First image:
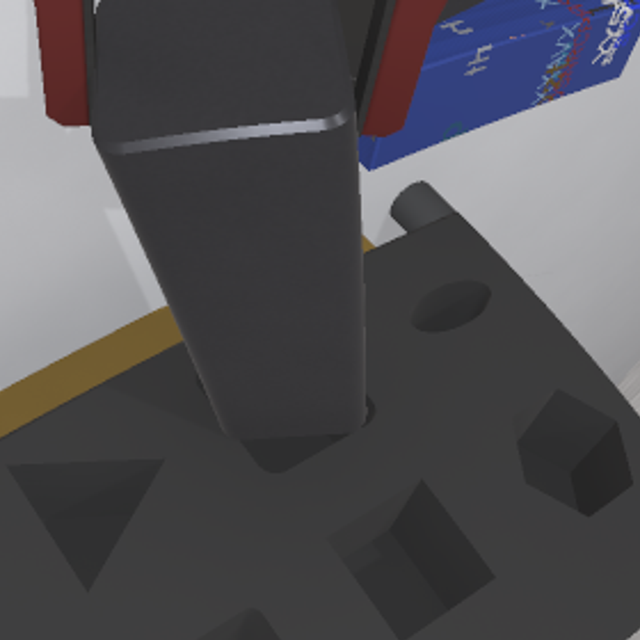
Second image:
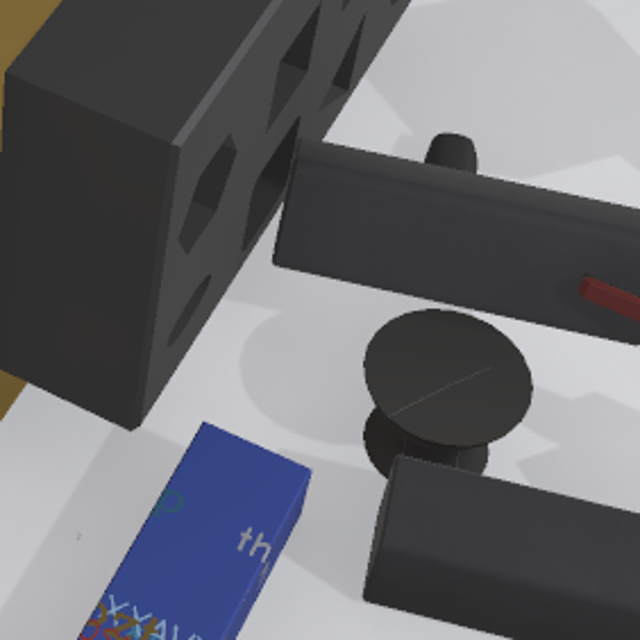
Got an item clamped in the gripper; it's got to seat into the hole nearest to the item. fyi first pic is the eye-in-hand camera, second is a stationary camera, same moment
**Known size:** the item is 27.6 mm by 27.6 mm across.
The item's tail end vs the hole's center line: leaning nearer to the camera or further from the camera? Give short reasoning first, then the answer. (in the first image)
Leading end at (290, 371)
50 mm back along its center line: (260, 228)
If it were straight, that would be at (337, 192)
The difference has a component of 46.1 px nearer to the camera
At about 4.8 px/mm, that's 46.1 / 4.8 = 9.6 mm
Its tail end leans asin(9.6 / 50) = 11° that way, so its leading end points further from the camera
Answer: Nearer
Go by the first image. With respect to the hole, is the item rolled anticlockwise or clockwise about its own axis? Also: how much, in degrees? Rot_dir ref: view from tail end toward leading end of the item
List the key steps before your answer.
Across its leading end, its midline runs from (224, 377) to (357, 367)
Matched to the hole, that would run from (236, 409) to (343, 335)
So it's rolled about 33° clockwise
Answer: 33° clockwise
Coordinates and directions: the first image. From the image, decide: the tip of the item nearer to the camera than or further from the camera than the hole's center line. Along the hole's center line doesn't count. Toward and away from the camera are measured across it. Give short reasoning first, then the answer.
The first image: leading end at (290, 371), hole at (286, 392)
The second image: leading end at (284, 199), hole at (270, 184)
Let g be the gap along the axis, d the offset away from the first image's camera, and s the offset to the right in the first image
s ≈ -0.2 mm
In the first image it looks 4.2 mm out along the axis: 0.54 g + 0.84 d = 4.2
In the second image it looks 4.5 mm out along the axis: 0.98 g - 0.19 s = 4.5
Solving: g = 4.6 mm, d = 2.1 mm
Answer: Further
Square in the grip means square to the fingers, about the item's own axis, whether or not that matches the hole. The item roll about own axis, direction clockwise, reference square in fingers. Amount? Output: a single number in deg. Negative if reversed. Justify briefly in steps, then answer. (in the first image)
Across its leading end, its midline runs from (224, 377) to (357, 367)
Square in the fingers, that would run from (224, 377) to (357, 367)
So it's rolled about 0°
Answer: 0
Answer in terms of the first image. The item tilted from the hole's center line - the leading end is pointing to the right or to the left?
Right
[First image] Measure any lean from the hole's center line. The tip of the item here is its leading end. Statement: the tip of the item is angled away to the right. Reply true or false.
true
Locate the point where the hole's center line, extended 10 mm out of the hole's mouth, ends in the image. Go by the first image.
(293, 365)
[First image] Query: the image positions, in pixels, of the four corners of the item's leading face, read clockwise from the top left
(221, 319), (351, 308), (363, 429), (226, 438)
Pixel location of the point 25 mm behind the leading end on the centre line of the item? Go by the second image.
(386, 221)
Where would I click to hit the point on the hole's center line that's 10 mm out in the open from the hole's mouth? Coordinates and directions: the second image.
(308, 200)
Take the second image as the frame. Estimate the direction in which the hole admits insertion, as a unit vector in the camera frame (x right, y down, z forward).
[-0.87, -0.39, 0.30]
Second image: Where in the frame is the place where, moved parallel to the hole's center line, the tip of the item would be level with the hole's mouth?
(267, 192)
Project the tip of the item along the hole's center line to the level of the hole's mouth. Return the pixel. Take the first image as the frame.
(287, 384)
